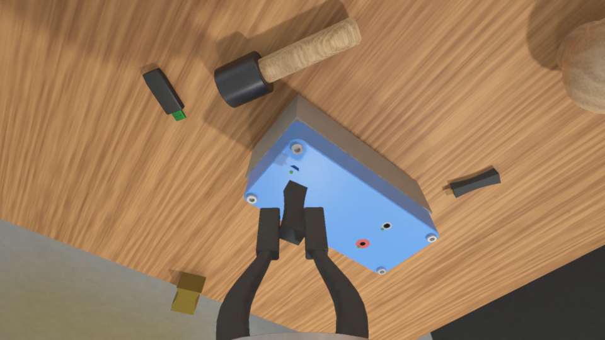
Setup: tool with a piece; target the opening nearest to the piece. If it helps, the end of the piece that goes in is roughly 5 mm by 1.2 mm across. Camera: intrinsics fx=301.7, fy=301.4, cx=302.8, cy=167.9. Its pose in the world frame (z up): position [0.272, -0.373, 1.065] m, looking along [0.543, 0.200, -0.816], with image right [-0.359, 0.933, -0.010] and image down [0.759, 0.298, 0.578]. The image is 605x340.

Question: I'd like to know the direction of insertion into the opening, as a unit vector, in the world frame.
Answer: [0.00, 0.00, -1.00]

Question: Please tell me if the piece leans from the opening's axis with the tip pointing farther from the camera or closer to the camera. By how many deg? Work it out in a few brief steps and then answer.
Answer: If it were straight, the piece would be seen about 38° from end-on
It's seen about 33° from end-on
Its rear end leans 38 - 33 = 5° closer to the camera, so its tip points farther from the camera
Final answer: Farther, 5 degrees

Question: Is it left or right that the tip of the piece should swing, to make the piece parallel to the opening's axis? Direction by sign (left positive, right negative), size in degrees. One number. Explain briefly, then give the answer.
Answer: Tip at (295, 183)
30 mm back along its center line: (292, 218)
If it were straight, that would be at (294, 222)
The difference has a component of 1.3 px left
At about 2.14 px/mm, that's 1.3 / 2.14 = 0.6 mm
Its rear end leans asin(0.6 / 30) = 1° that way, so its tip points right
Final answer: 1

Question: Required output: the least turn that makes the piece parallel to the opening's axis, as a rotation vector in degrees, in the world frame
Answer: [-3, 4, 0]

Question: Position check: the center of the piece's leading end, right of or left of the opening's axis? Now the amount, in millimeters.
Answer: Right, 0.8 mm

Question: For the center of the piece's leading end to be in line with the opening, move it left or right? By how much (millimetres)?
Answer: Left, 0.8 mm

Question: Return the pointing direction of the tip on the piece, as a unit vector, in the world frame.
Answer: [0.08, 0.05, -1.00]

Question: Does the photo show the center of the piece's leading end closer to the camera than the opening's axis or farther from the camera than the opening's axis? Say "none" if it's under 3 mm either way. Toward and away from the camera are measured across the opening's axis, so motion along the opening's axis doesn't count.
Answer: none

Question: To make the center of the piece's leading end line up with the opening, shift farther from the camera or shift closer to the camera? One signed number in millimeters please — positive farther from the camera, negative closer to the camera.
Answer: -2.1
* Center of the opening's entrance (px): (295, 167)
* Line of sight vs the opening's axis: 35 degrees
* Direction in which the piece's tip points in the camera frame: [0.03, -0.51, 0.86]
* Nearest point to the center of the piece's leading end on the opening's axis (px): (294, 180)
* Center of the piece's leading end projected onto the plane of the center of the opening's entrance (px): (296, 170)
